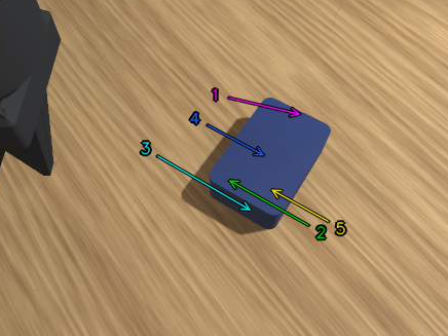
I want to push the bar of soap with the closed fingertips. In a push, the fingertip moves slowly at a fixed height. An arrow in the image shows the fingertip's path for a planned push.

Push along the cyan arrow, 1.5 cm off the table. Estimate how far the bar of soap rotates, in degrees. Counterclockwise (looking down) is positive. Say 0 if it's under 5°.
31
